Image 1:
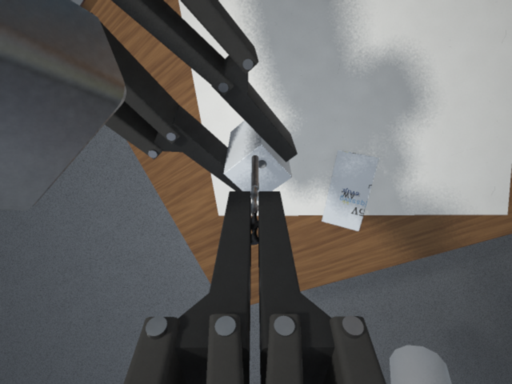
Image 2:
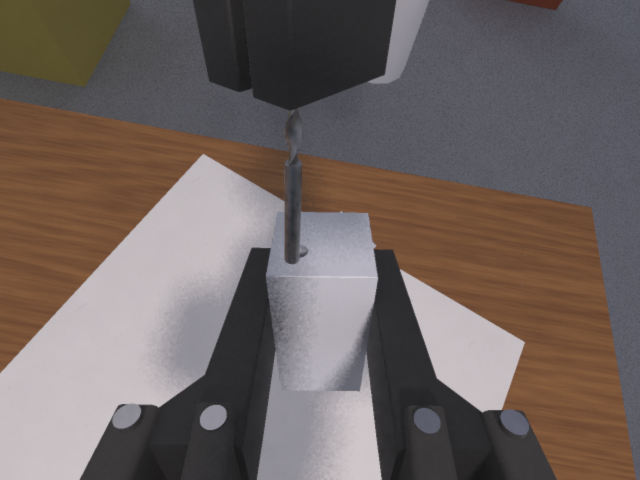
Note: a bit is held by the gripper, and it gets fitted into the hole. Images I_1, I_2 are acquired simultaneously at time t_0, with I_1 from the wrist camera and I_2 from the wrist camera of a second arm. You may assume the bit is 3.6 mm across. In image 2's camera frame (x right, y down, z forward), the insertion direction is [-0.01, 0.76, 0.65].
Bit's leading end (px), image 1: (255, 157)
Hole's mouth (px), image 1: (261, 164)
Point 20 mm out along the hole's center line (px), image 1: (262, 185)
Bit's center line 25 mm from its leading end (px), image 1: (255, 188)
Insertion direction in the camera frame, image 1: [0.00, -0.58, 0.82]
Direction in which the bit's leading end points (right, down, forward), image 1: [0.00, -0.64, 0.77]
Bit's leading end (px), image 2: (292, 260)
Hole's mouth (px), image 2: (298, 251)
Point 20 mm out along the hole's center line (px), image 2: (295, 184)
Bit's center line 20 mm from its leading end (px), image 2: (292, 186)
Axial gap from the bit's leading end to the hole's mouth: 2.9 mm
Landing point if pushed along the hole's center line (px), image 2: (292, 269)
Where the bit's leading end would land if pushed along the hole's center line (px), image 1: (255, 154)

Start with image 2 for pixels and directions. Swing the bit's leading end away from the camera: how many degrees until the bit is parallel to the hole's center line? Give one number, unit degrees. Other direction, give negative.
+3

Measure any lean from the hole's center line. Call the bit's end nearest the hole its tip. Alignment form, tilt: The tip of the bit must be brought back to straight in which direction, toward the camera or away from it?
The tip must be brought back 3° away from the camera.

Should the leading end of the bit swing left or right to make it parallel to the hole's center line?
Right

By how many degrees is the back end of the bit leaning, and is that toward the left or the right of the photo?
3°, toward the right.

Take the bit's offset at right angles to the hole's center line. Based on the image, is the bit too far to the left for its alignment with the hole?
Yes

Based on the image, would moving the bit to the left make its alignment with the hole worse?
Yes

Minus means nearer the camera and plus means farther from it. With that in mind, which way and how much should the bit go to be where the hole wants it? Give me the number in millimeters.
+6.4 mm

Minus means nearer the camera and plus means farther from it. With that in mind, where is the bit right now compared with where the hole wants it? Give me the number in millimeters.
-6.4 mm

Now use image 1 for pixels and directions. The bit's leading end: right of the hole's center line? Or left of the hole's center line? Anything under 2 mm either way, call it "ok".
Left

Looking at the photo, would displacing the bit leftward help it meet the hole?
No
